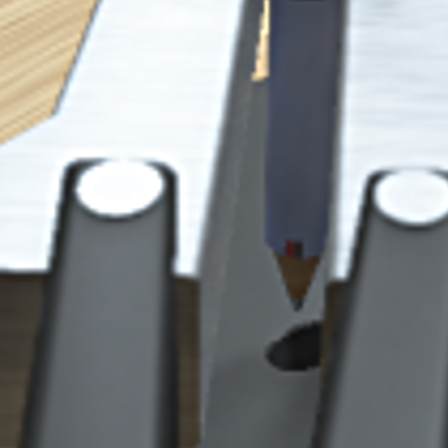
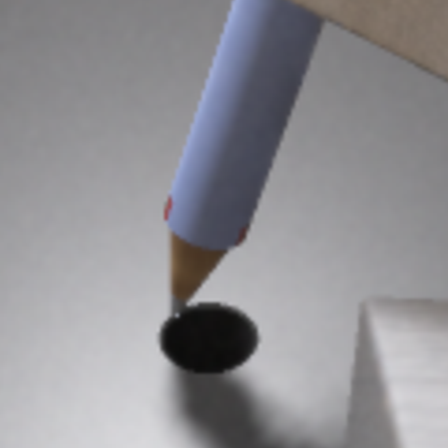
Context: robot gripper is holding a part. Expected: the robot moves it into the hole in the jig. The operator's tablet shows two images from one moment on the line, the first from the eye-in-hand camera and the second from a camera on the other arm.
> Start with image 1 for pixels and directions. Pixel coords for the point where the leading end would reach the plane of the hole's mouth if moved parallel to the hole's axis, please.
(301, 330)
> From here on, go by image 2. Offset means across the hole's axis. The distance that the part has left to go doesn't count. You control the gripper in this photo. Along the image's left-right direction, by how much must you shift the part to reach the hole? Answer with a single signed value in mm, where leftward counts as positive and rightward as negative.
-3 mm
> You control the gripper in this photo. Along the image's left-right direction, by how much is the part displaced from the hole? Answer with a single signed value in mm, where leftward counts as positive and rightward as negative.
+3 mm
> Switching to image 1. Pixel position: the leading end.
(297, 309)
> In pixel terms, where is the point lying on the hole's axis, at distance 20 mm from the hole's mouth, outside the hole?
(266, 161)
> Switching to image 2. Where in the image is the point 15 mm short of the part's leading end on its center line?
(223, 170)
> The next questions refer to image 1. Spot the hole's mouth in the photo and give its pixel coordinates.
(307, 345)
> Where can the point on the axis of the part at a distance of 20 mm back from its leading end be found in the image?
(302, 147)
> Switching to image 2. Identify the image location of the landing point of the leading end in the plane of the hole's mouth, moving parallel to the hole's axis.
(173, 333)
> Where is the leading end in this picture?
(173, 314)
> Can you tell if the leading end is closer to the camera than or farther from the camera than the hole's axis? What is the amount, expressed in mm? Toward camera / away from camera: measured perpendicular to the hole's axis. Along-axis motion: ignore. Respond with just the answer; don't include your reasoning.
1 mm farther
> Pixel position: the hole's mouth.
(208, 337)
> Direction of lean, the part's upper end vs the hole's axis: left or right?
Right
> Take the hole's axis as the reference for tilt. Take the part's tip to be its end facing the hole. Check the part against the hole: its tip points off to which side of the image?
Left
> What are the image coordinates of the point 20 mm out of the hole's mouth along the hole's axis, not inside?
(206, 157)
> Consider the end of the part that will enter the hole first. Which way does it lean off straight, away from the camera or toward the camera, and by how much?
Toward the camera, 7°
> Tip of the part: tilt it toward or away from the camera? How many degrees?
Away, 7°
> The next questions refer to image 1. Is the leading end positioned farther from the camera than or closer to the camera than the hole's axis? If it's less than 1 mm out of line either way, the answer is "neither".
Farther
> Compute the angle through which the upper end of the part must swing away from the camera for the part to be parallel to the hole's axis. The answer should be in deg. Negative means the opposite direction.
14
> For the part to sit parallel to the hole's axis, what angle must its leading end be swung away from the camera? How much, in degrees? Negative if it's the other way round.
-14
